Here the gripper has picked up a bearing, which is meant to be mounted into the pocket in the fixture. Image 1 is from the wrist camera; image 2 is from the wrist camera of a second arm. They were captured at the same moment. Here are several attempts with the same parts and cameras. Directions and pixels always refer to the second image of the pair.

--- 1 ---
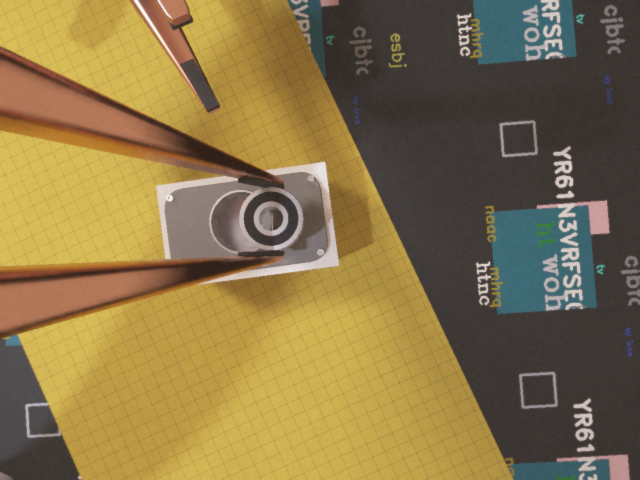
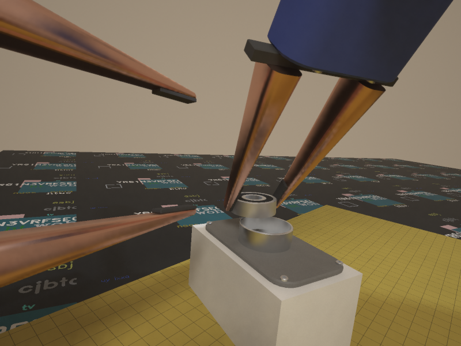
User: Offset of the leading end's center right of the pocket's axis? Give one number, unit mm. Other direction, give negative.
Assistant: -10.6

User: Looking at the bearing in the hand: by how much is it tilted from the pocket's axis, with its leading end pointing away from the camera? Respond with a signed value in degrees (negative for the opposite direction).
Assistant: 0

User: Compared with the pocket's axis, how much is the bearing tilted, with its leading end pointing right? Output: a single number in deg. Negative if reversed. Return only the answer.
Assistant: 2

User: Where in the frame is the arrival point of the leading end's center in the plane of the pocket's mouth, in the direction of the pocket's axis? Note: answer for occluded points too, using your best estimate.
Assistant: x=252, y=214

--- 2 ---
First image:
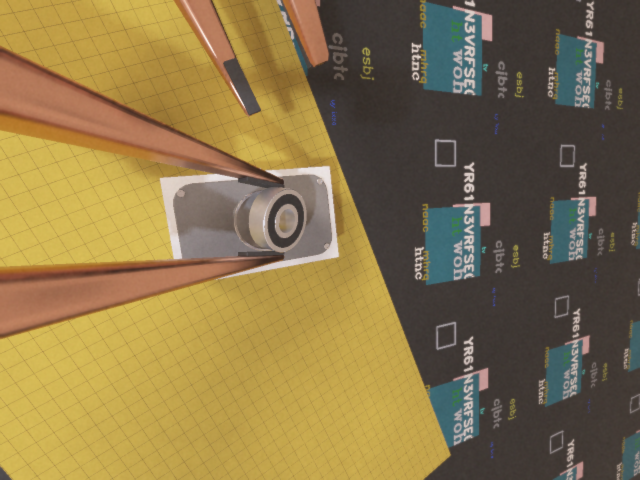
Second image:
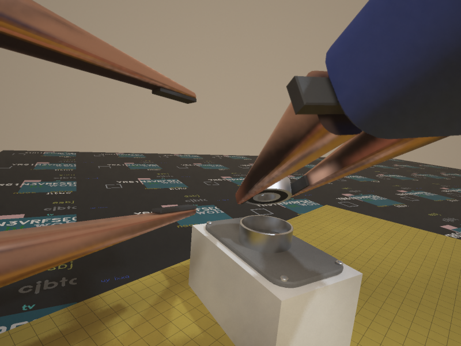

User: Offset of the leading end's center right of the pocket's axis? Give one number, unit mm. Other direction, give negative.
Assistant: -1.8

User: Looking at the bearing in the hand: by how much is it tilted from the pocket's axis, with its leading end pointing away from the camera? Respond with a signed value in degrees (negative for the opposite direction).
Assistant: -33

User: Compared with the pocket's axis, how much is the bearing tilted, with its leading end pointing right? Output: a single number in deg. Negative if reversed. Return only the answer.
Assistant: 11

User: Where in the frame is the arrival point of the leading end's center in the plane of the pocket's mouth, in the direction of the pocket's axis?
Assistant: x=263, y=224

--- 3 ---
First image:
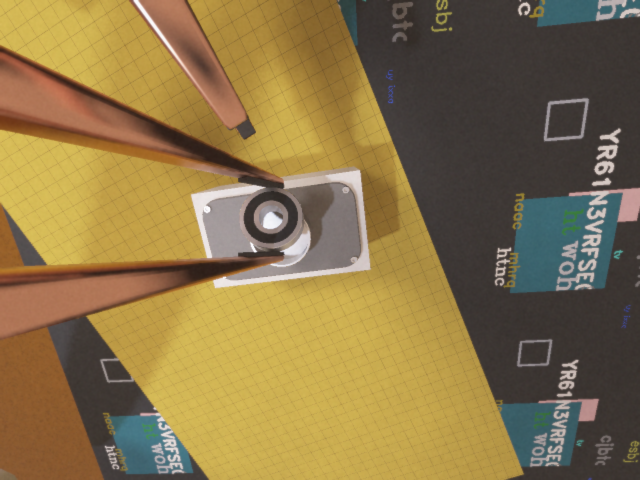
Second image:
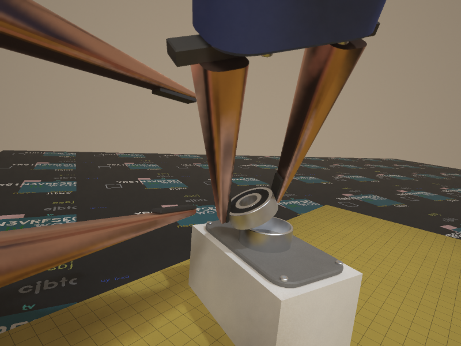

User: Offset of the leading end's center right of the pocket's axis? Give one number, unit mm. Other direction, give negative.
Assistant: -9.3

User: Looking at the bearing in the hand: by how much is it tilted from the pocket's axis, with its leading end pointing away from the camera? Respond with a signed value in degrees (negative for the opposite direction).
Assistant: 14

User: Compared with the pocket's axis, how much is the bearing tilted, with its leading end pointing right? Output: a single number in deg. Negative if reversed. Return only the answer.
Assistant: 25

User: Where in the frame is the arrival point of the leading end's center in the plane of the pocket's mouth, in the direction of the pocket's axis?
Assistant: x=252, y=225

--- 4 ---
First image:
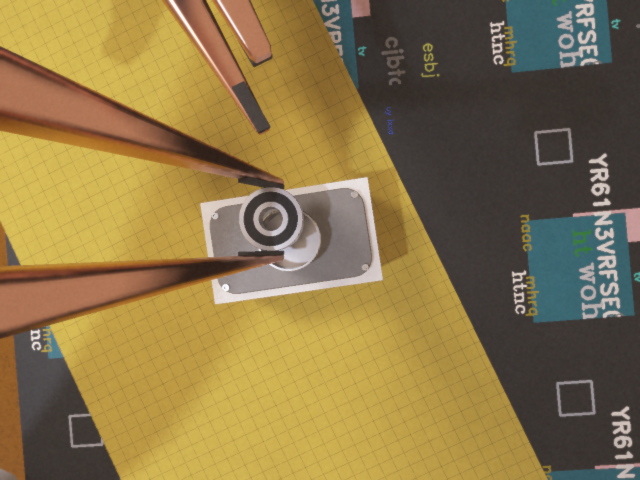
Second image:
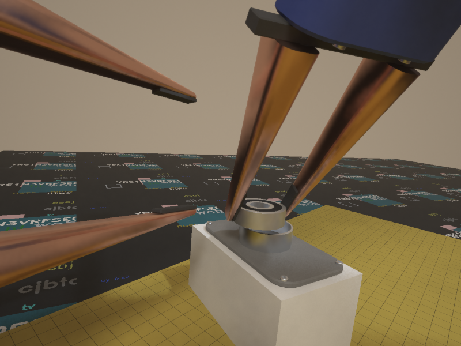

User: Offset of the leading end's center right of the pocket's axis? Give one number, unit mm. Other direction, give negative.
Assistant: -5.5

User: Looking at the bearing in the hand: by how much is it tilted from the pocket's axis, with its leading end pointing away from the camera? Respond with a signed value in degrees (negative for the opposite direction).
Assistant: 0

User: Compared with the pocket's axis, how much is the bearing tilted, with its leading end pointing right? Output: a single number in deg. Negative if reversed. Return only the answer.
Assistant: 1

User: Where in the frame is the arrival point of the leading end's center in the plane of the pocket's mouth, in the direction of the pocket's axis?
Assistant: x=257, y=228
